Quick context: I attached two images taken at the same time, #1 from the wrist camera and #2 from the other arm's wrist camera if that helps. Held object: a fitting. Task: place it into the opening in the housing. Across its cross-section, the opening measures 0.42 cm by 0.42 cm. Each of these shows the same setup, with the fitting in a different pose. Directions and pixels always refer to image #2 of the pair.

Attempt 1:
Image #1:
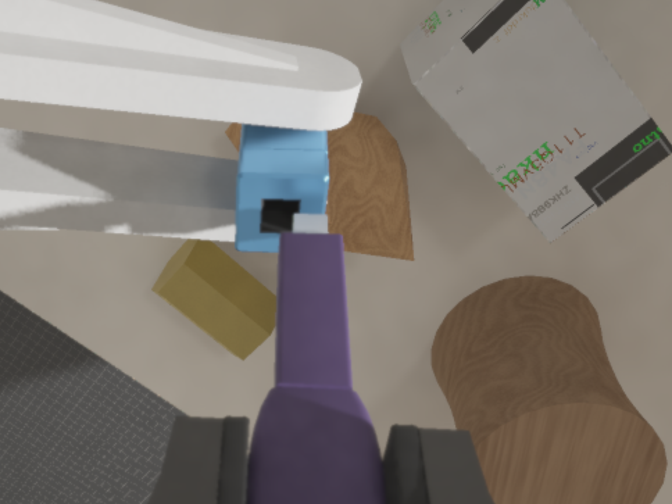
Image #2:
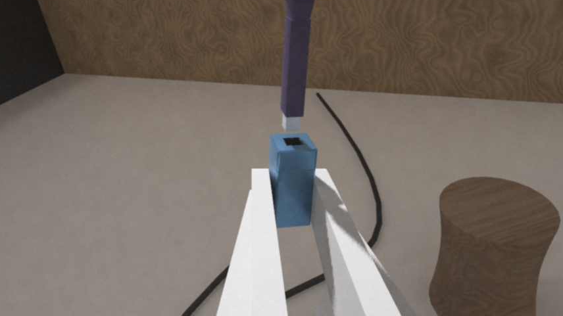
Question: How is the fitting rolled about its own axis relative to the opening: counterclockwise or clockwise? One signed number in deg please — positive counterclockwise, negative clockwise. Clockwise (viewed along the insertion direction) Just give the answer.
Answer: 0
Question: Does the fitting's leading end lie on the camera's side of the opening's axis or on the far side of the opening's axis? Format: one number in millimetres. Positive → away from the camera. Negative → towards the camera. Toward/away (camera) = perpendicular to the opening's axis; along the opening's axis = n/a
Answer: 3.3
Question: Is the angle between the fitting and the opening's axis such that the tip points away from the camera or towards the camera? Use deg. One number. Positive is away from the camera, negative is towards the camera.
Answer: 0
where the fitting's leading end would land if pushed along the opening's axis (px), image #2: (290, 135)

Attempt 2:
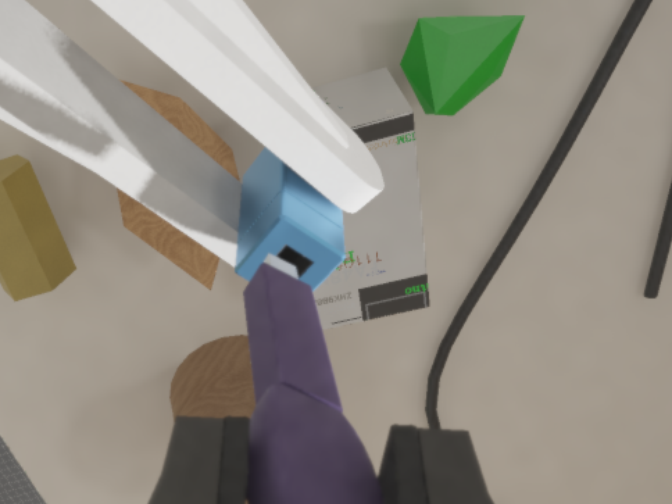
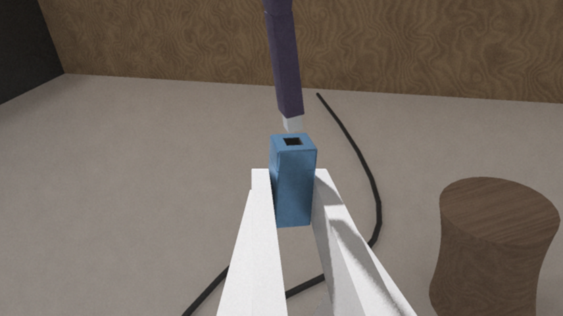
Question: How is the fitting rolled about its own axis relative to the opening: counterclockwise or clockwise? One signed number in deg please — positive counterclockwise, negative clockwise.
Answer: 5
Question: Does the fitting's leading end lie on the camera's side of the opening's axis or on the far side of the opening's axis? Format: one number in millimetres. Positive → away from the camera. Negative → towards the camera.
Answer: -3.3
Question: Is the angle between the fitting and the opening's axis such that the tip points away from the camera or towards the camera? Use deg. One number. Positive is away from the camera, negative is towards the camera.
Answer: 4
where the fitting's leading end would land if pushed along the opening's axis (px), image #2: (292, 146)

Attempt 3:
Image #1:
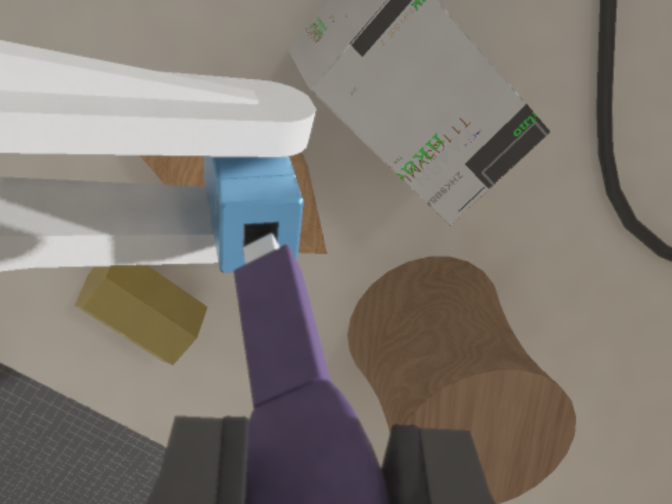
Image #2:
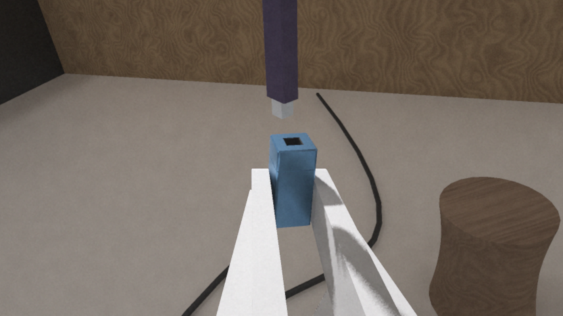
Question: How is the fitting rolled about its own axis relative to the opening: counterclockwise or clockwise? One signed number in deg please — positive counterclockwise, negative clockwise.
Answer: 27
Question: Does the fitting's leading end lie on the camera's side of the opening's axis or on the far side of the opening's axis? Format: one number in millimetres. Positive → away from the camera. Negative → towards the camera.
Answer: -1.7
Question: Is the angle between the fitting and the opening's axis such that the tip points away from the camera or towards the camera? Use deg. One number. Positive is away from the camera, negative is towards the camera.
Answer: 3
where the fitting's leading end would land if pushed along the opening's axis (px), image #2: (281, 143)

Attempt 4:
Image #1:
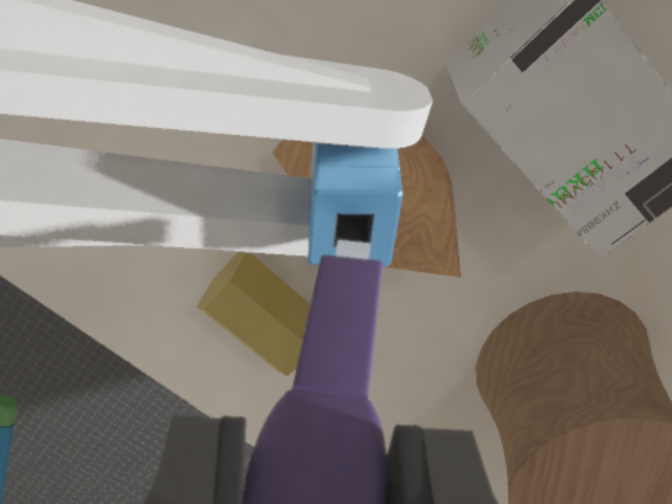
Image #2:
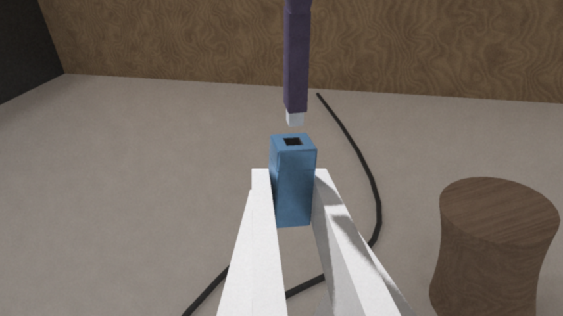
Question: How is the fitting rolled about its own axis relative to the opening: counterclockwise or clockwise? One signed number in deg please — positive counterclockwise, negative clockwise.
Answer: -2
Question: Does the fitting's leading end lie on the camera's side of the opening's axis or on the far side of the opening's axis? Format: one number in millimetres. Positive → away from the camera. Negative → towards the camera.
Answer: -0.2
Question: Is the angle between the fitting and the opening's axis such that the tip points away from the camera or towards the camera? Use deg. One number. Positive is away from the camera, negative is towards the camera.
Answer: 7
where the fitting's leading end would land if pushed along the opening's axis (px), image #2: (293, 141)
